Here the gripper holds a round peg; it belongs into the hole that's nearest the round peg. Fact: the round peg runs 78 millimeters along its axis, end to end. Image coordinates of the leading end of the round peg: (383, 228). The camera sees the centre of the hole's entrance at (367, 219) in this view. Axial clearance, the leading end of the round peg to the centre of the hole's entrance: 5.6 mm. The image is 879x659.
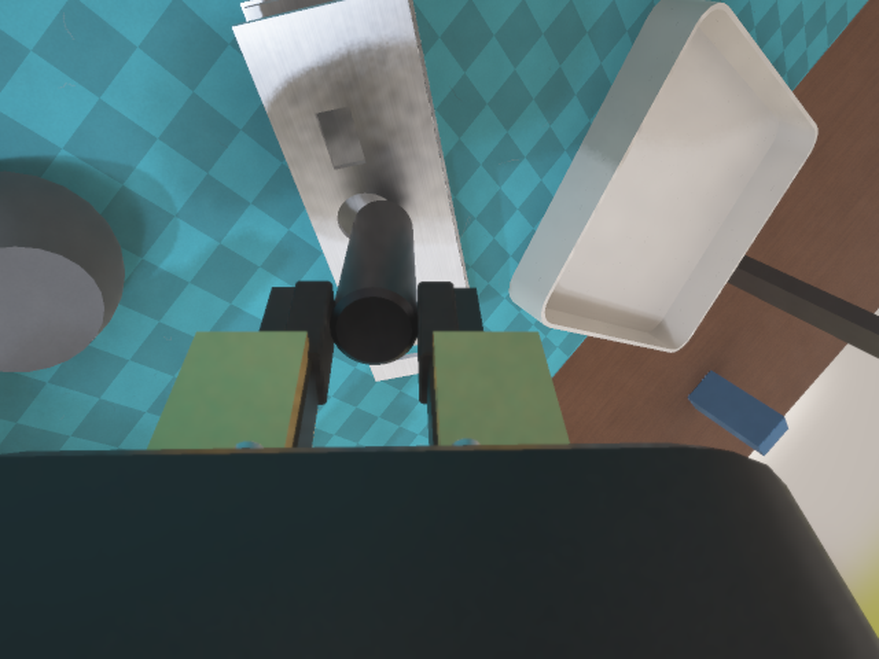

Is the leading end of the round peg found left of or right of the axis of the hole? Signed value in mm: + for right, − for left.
+5.7
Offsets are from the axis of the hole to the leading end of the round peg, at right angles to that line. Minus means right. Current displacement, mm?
-5.7 mm
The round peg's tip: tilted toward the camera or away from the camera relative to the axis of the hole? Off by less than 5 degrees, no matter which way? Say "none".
Away
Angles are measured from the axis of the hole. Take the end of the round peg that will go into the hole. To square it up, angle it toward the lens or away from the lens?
Toward the lens
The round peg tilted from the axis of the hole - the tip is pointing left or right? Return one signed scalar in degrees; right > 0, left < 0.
+2
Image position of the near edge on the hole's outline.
(367, 193)
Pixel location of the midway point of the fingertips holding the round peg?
(376, 305)
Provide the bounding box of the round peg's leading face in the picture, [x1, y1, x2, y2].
[357, 203, 408, 252]
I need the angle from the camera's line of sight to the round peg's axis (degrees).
18 degrees
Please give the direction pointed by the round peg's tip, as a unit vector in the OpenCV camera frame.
[-0.06, -0.47, 0.88]
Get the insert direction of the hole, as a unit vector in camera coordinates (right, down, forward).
[-0.08, -0.68, 0.73]
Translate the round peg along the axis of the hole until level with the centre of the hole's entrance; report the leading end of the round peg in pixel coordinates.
(383, 220)
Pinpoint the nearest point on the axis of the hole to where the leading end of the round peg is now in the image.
(367, 228)
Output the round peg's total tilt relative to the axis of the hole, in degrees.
15 degrees
